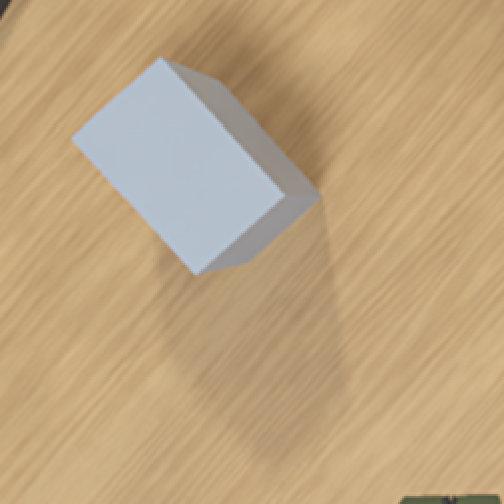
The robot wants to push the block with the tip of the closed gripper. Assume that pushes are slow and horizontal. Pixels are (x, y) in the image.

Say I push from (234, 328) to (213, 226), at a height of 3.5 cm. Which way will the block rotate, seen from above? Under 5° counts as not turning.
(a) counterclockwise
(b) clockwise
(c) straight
c
